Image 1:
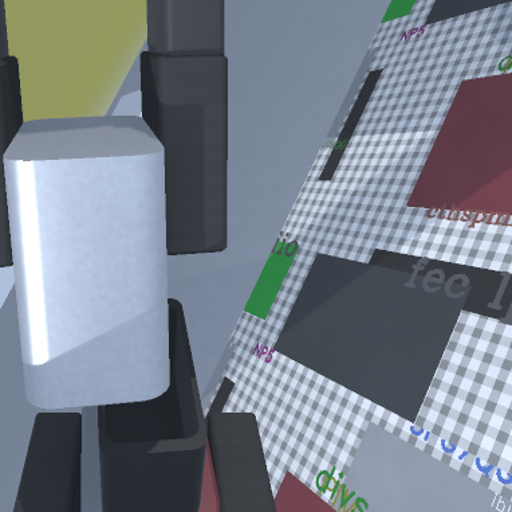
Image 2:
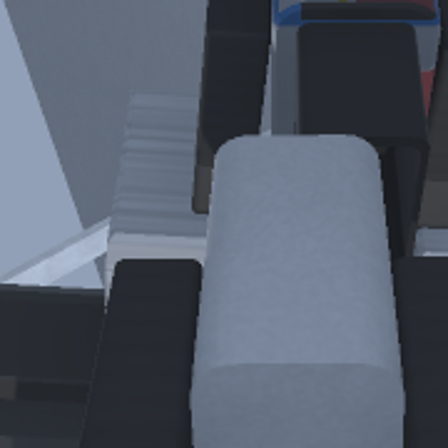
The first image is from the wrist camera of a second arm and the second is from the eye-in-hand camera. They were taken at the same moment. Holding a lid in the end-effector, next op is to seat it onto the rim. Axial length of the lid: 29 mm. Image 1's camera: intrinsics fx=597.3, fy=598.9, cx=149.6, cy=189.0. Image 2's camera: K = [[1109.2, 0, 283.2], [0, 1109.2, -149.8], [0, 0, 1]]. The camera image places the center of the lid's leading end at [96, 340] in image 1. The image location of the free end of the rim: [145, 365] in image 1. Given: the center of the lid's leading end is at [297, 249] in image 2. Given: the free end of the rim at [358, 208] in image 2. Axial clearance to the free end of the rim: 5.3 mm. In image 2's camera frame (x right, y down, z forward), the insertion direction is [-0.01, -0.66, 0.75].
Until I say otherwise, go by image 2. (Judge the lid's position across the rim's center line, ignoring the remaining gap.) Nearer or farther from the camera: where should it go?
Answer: farther
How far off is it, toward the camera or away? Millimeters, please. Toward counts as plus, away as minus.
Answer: +0.9 mm
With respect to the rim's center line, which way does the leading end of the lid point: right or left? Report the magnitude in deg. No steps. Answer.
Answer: 0°
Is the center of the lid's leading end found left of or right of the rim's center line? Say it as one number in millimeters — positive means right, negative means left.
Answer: -7.0
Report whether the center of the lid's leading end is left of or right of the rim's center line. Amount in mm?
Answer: left, 7.0 mm
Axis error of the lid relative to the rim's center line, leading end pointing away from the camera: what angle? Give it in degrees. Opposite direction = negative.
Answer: 18
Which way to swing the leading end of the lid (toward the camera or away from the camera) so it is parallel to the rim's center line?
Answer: toward
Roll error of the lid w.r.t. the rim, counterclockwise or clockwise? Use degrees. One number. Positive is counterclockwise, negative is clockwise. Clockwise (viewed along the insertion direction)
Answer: 1
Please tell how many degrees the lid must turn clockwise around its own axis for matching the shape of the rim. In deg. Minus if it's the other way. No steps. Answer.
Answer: 1
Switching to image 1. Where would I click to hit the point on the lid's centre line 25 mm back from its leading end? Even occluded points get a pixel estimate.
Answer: [85, 166]
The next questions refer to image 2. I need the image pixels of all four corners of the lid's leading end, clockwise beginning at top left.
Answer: [212, 134], [379, 132], [375, 353], [223, 354]
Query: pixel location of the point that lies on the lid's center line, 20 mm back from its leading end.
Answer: [298, 405]
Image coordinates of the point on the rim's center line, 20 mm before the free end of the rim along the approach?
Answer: [369, 388]
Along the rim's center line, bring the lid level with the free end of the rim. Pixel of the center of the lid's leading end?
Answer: [297, 206]
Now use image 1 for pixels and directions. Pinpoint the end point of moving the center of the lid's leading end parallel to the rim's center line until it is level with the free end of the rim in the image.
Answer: [97, 365]
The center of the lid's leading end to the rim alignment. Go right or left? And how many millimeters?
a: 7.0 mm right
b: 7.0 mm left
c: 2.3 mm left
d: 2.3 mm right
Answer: a
